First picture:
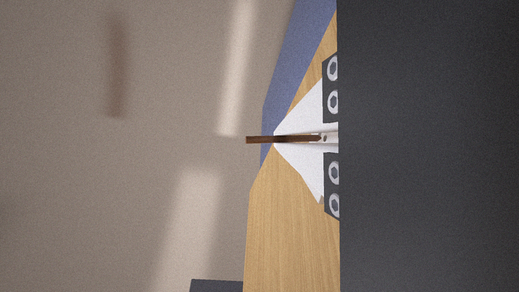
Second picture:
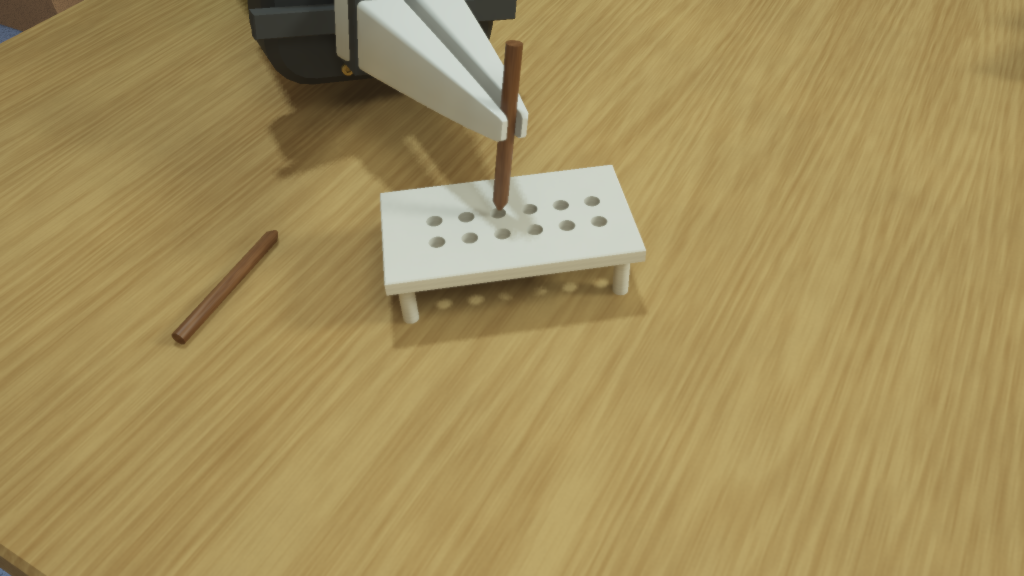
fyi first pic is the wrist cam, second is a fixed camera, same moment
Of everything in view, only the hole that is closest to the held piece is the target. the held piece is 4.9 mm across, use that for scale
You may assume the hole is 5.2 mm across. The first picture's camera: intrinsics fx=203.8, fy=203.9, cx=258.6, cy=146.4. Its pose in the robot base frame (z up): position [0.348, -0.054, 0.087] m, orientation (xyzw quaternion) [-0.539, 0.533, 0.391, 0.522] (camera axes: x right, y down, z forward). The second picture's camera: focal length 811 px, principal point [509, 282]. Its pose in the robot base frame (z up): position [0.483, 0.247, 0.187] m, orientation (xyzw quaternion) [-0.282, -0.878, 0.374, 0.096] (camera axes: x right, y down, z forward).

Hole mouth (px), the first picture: [325, 138]
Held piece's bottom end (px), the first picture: [320, 137]
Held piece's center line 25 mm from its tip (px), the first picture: [287, 138]
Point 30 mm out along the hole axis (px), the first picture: [283, 131]
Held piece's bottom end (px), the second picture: [499, 209]
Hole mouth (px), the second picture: [497, 213]
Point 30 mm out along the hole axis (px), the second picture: [492, 134]
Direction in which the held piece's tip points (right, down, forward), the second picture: [-0.08, 0.81, 0.59]
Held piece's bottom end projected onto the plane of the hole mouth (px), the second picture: [500, 215]
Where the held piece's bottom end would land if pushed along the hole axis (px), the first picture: [324, 138]

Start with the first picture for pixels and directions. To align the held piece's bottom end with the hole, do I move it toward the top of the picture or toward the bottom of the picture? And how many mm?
Up, 0.2 mm

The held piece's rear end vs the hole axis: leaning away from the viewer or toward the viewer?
Toward

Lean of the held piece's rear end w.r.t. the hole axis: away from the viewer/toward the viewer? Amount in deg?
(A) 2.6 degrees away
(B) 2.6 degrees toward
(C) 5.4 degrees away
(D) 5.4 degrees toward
D
